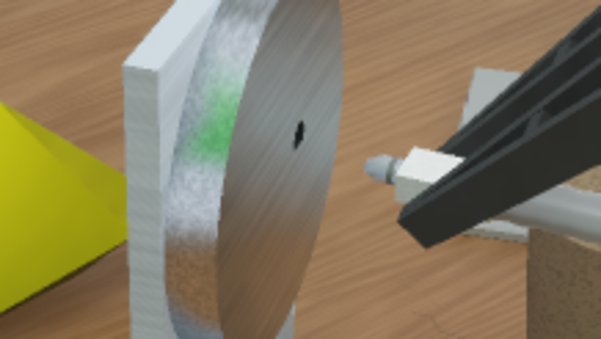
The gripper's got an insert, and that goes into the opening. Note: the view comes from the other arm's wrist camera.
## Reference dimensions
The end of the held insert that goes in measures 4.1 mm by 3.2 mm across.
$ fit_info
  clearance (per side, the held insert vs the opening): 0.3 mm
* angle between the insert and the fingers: 47°
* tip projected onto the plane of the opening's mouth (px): (293, 151)
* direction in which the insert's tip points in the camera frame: [-0.88, -0.19, 0.44]
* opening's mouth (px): (299, 136)
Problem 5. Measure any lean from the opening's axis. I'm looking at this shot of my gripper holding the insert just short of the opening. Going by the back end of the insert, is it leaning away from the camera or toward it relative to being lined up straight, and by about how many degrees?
Toward the camera, 6°
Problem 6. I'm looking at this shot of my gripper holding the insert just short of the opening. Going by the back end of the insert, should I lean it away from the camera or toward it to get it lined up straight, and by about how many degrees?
Away from the camera, 6°
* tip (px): (366, 165)
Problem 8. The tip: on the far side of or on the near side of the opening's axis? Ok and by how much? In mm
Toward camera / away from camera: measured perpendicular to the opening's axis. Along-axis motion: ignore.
1.8 mm to the near side
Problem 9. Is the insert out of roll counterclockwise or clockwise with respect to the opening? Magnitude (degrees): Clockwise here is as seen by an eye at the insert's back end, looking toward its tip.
Can't tell exactly from this view: somewhere between 27° clockwise and 19° counterclockwise. I'd look again from closer, or from another side.
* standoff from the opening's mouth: 11.4 mm
